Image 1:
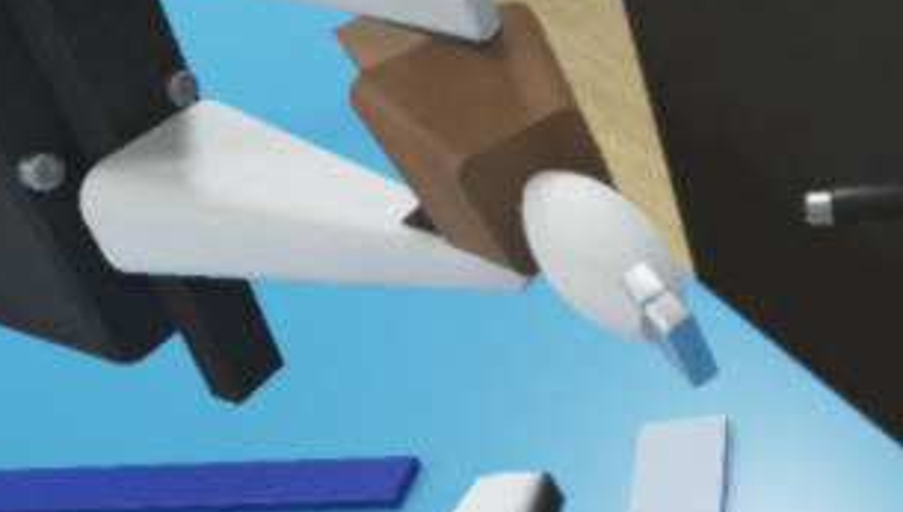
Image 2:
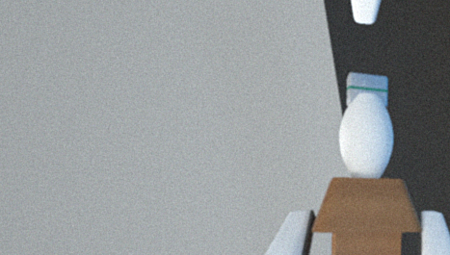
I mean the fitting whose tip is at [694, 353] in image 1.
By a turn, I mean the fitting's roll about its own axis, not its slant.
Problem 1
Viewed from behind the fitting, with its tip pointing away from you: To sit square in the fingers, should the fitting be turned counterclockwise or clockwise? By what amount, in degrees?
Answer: counterclockwise, 15.9 degrees
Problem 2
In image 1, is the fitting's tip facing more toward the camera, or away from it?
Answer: toward
